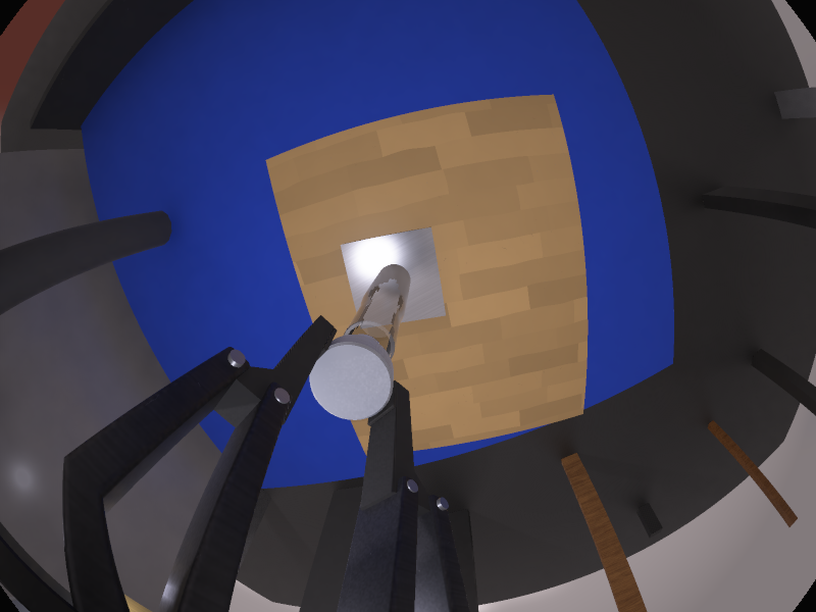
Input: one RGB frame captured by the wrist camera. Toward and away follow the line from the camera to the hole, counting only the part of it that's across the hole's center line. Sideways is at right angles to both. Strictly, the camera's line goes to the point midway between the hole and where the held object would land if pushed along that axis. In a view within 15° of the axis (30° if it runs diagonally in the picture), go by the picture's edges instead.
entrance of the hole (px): (368, 345)
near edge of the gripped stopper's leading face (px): (369, 335)
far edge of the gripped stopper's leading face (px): (354, 373)
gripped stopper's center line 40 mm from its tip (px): (350, 383)
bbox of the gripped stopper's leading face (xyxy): [340, 334, 383, 375]
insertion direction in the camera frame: [0.06, -0.33, 0.94]
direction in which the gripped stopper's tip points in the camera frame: [-0.02, -0.15, 0.99]
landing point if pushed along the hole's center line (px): (365, 346)
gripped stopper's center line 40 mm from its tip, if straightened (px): (344, 399)
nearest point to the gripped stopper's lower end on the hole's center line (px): (364, 354)
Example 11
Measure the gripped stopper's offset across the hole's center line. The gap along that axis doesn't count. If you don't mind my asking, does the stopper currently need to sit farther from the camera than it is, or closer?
closer
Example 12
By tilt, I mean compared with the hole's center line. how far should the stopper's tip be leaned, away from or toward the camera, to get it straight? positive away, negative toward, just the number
-12°
